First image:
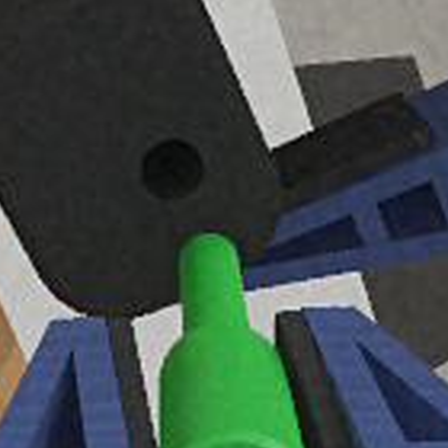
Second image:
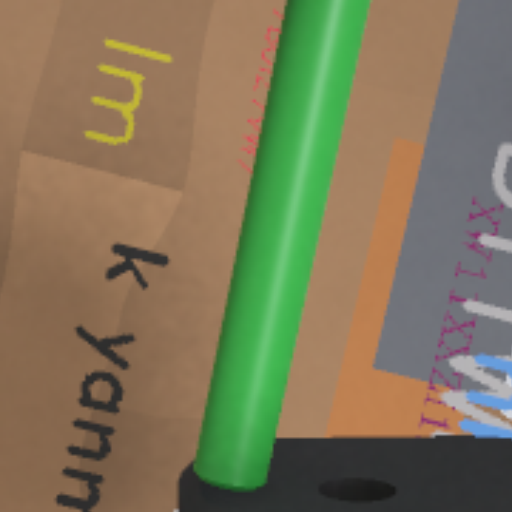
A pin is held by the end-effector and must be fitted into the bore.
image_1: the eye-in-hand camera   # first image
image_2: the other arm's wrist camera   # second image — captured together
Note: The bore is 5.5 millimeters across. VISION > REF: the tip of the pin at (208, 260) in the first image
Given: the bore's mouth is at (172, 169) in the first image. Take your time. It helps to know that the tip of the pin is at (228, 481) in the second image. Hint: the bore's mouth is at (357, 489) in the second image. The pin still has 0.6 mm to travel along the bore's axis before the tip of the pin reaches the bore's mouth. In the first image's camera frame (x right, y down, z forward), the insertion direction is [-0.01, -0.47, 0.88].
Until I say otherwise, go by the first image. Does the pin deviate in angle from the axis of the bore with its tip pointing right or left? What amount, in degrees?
Right, 2°
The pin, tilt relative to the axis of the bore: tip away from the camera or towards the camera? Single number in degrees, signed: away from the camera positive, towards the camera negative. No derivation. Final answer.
+11
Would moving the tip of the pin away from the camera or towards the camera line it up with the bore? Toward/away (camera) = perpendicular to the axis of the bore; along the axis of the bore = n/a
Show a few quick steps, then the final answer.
The first image: tip at (208, 260), bore at (172, 169)
The second image: tip at (228, 481), bore at (357, 489)
Let g be the gap along the axis, d the offset away from the first image's camera, and s the offset to the right in the first image
s ≈ 0.7 mm
In the first image it looks 8.4 mm out along the axis: 0.36 g + 0.93 d - 0.01 s = 8.4
In the second image it looks 0.3 mm out along the axis: 0.96 g - 0.29 s = 0.3
Solving: g = 0.5 mm, d = 8.8 mm
Final answer: Towards
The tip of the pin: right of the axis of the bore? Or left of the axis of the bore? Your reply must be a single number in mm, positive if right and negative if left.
+0.7
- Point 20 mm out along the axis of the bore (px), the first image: (199, 261)
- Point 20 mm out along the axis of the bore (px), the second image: (370, 183)
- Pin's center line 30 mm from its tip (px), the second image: (326, 9)
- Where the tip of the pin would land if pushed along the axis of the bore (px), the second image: (227, 488)
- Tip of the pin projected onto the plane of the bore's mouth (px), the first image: (207, 258)
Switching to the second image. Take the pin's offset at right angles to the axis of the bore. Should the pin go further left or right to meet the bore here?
right
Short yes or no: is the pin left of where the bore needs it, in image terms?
Yes
